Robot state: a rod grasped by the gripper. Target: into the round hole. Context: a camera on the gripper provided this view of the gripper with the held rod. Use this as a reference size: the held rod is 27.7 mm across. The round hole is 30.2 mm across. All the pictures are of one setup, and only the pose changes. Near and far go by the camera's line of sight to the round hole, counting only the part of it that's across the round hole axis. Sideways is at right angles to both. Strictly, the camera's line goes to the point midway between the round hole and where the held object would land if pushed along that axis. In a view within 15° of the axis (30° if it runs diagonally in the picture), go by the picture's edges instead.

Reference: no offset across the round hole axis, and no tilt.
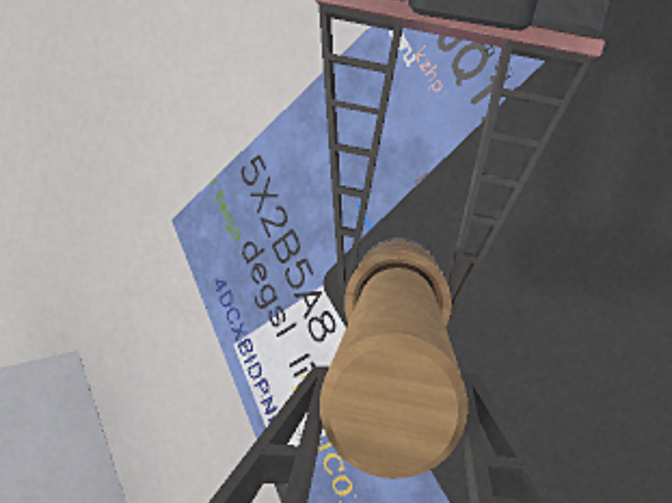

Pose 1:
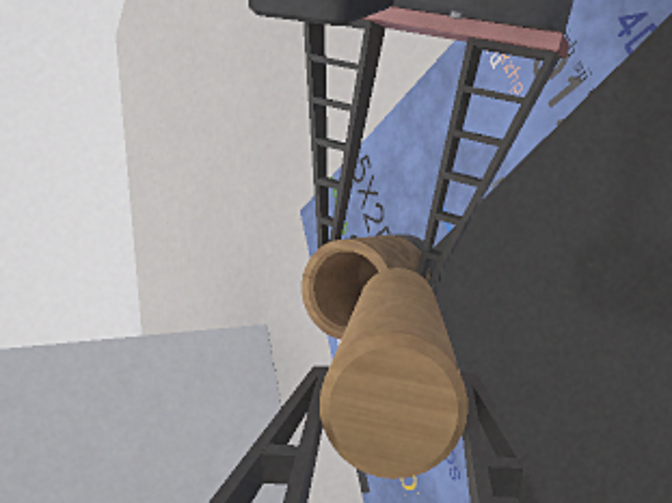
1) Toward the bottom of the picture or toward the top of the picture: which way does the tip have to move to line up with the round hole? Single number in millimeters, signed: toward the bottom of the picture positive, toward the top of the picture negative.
-11.8

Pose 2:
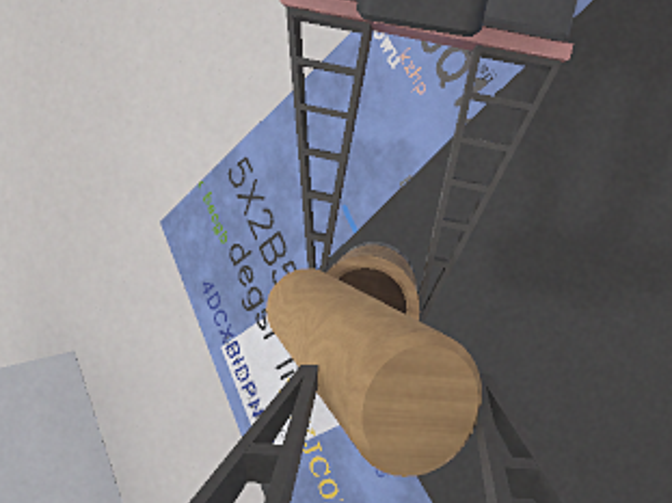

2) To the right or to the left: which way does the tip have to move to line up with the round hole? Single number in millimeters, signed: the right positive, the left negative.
21.1
